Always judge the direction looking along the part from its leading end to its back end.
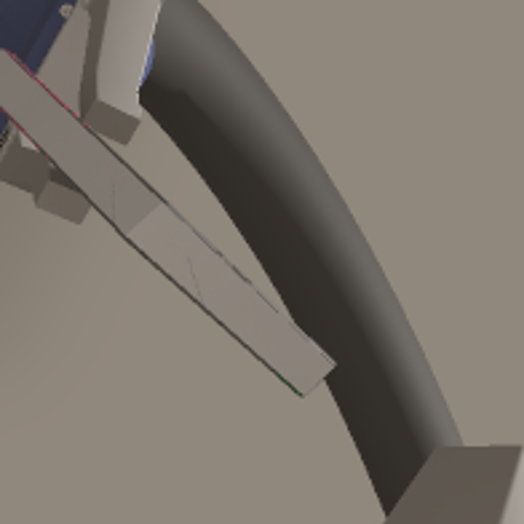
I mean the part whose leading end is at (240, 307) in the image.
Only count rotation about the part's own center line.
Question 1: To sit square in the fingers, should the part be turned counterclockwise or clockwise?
counterclockwise
